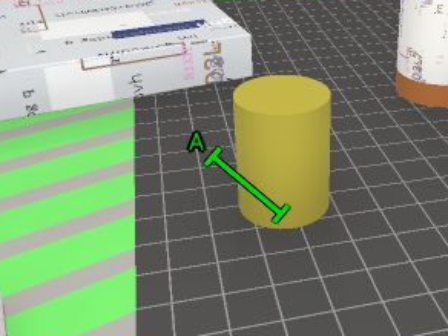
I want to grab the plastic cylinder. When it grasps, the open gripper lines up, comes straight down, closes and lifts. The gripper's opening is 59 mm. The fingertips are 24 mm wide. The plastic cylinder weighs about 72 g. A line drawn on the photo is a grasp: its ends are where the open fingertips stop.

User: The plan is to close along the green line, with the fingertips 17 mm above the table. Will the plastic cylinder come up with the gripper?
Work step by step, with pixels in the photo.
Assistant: Open fingertips: (212, 156) and (281, 213)
Way in: clear.
The fingers overlap it by 40 mm from their tips.
Width at the pads: 38 mm
Once gripped, the pads press on it about 15° from head-on.
Weight: about 72 g
Center of mass: (283, 150), 16 mm horizontally from the middle of where it's gripped
The pads can hold that.
Answer: Yes
